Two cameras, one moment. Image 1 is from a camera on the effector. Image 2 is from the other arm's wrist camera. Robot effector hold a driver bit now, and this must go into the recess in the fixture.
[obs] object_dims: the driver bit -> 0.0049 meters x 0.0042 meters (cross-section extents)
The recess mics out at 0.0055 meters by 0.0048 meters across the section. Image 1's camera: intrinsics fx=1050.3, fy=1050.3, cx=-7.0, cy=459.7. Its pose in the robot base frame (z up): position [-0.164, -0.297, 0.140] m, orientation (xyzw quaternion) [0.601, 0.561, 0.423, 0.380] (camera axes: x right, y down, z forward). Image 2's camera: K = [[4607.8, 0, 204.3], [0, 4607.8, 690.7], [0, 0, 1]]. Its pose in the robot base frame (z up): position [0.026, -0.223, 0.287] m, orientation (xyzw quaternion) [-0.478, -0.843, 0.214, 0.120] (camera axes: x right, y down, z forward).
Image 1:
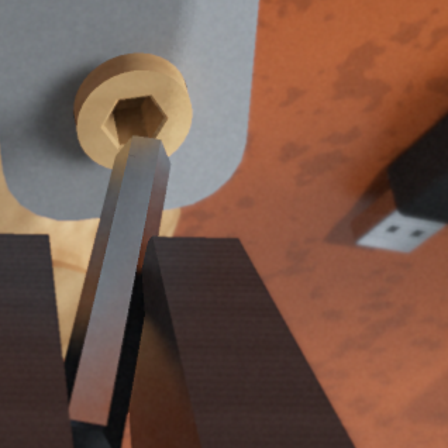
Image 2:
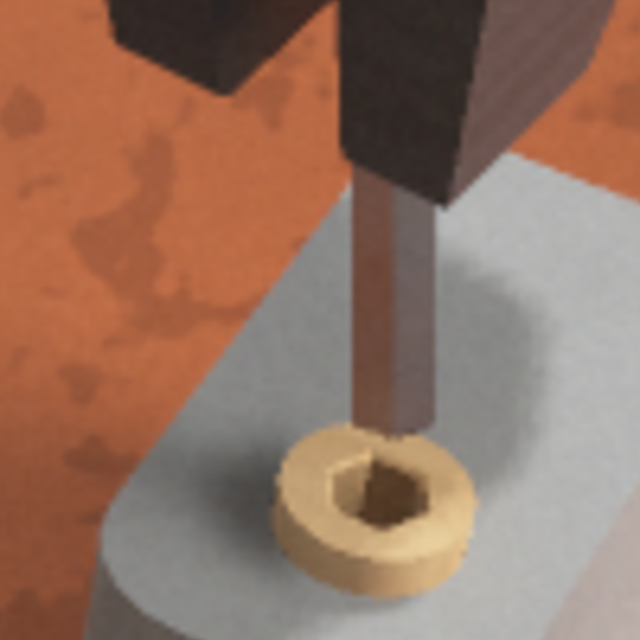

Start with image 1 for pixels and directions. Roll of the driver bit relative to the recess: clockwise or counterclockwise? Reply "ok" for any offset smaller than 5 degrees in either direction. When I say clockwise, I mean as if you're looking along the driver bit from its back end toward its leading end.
clockwise
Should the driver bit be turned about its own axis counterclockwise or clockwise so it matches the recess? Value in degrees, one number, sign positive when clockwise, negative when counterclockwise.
-9.0
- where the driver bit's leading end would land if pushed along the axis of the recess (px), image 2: [378, 492]
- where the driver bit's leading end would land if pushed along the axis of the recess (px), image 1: [135, 123]
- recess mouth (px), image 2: [377, 490]
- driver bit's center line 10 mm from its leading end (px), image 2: [394, 245]
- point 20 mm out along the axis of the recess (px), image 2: [441, 198]
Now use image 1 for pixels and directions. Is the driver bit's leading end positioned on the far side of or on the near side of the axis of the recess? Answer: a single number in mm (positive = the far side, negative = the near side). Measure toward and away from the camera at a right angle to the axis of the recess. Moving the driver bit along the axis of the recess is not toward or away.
0.1
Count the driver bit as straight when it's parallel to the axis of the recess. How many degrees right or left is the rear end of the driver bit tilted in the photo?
11.8° left.
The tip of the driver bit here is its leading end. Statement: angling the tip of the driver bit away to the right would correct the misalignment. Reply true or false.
false
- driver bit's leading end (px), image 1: [143, 158]
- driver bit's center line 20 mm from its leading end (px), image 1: [116, 288]
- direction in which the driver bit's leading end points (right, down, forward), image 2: [0.02, 0.85, 0.53]
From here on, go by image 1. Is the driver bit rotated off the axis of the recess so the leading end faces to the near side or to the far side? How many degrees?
11.5 degrees to the far side
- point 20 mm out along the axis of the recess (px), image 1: [168, 271]
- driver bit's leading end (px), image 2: [394, 419]
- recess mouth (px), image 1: [134, 122]
